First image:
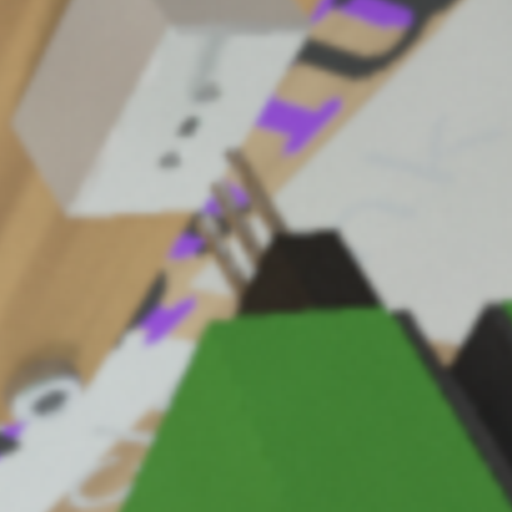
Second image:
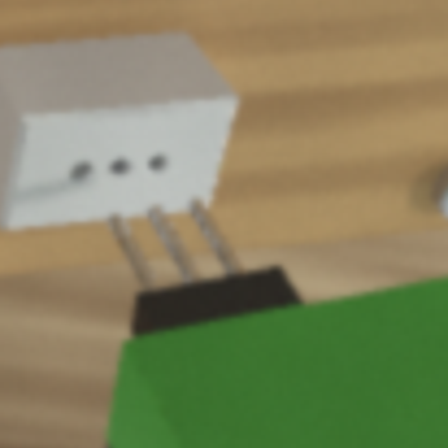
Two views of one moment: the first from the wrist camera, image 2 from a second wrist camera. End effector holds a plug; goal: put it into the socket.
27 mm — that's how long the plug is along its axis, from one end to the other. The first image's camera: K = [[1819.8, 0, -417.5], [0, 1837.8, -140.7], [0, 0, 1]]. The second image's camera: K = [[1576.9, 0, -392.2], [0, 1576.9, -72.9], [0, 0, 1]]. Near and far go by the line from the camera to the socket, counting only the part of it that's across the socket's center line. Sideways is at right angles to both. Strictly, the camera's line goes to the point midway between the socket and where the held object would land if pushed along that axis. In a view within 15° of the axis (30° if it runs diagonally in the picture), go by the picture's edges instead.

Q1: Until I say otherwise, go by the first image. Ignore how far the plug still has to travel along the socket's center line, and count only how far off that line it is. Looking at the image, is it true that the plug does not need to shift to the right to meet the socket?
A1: No
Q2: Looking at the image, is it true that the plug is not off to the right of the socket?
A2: Yes
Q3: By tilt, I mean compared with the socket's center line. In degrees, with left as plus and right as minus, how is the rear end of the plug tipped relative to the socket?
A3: +4.4°
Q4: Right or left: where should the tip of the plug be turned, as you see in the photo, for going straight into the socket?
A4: left
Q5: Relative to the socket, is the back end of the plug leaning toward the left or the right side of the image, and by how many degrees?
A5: Toward the left side, 4.4 degrees
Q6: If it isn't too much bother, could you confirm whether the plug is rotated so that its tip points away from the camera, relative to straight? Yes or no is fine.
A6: Yes
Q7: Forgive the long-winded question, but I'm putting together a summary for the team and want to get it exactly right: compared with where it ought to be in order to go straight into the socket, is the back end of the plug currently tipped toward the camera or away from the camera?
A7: Toward
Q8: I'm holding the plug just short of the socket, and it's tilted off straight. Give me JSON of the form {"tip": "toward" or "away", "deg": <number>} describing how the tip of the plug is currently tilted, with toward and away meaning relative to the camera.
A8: {"tip": "away", "deg": 4.4}
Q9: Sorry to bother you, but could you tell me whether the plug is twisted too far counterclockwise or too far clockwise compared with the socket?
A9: Counterclockwise
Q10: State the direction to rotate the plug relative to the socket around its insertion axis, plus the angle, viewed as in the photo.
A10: clockwise, 7.6°
